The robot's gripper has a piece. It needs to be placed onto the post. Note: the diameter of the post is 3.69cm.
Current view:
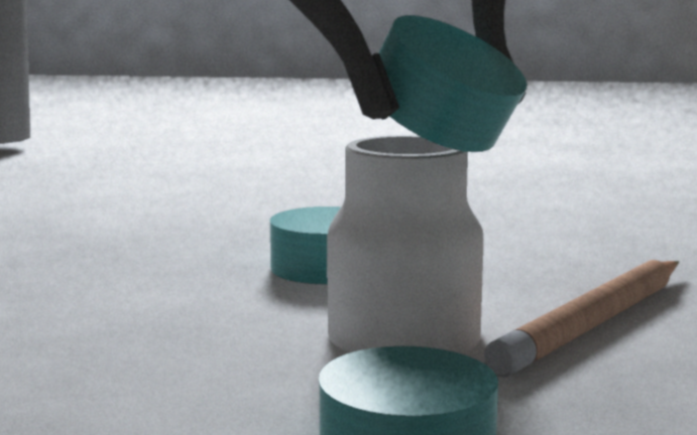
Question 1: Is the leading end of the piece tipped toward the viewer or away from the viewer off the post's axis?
away

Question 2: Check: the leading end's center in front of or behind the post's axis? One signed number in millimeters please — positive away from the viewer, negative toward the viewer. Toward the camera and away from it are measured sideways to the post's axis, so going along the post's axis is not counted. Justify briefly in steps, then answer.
Leading end at [431, 110], post at [406, 145]
Gap along the axis ≈ 11.6 mm
Pushed straight on, it lands at [430, 150]
Its miss has a component of 4.7 px toward the viewer
Scale that way ≈ 0.6 px/mm
Offset = 4.7 / 0.6 = 7.8 mm
Answer: -7.8

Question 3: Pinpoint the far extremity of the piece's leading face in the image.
[438, 85]

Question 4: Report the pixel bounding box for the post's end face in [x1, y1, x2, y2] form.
[347, 135, 465, 155]

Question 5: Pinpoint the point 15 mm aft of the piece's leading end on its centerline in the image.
[454, 66]

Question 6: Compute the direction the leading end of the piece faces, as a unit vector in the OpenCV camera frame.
[-0.40, 0.78, 0.49]

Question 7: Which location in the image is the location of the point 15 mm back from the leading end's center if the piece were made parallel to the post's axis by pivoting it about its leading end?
[432, 58]
